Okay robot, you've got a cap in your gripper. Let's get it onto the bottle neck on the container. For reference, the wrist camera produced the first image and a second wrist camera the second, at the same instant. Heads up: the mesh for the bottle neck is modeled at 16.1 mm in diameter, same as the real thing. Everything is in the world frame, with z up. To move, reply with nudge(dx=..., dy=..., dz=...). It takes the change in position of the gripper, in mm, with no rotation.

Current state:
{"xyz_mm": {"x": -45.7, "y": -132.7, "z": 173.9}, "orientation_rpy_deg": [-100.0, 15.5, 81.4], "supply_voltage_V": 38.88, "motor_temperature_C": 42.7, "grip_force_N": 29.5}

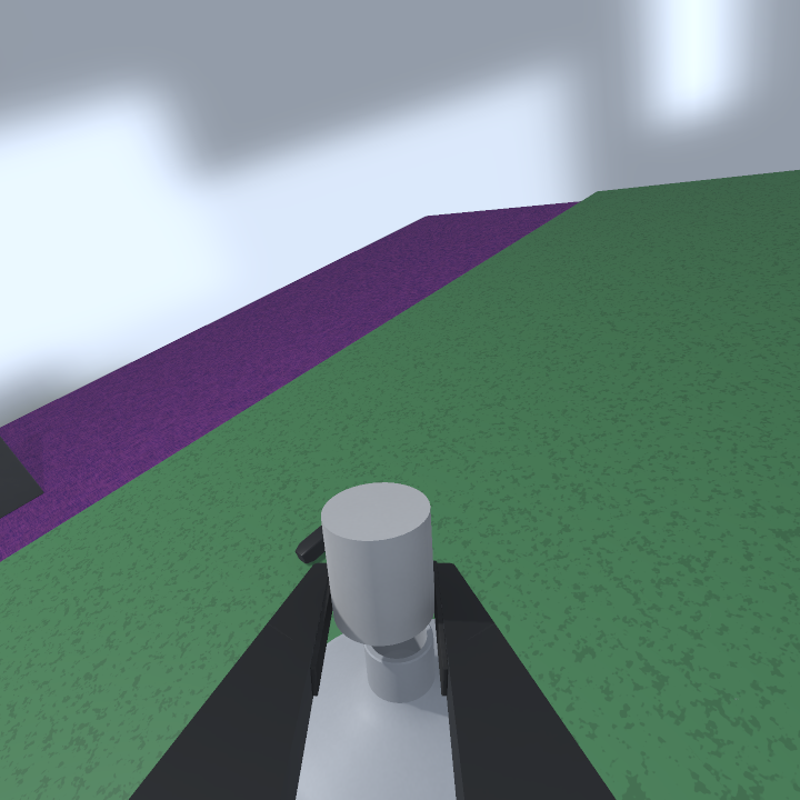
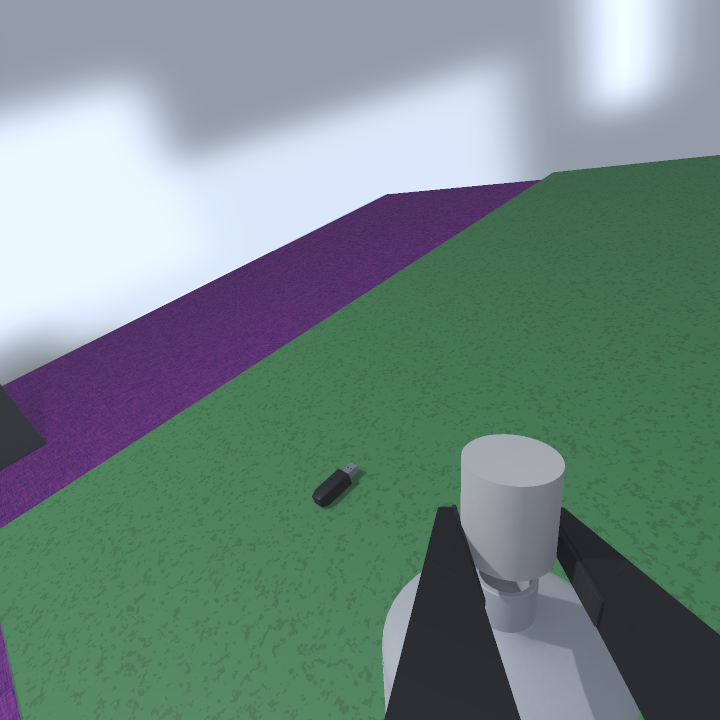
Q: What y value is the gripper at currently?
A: -132.7 mm
